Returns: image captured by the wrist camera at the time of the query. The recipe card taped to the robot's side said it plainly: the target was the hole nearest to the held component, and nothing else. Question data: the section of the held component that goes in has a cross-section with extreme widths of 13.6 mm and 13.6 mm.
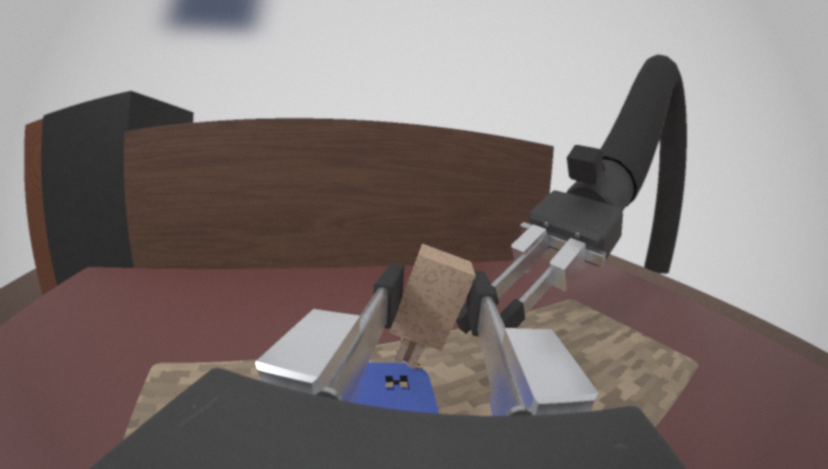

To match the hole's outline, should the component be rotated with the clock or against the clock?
against

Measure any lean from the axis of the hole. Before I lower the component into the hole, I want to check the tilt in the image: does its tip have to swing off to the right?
Yes

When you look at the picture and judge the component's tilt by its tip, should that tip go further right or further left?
The tip should go further right.

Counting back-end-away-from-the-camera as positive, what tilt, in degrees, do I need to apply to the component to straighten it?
-2 degrees

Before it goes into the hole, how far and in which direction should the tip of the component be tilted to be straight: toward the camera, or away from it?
2° away from the camera

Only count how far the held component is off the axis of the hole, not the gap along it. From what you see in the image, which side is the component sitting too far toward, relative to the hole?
The right

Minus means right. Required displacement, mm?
4.3 mm

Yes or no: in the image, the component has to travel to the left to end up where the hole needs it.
Yes

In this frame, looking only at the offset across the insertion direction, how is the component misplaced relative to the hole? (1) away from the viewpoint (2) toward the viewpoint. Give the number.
1

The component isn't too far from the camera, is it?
Yes, it is.
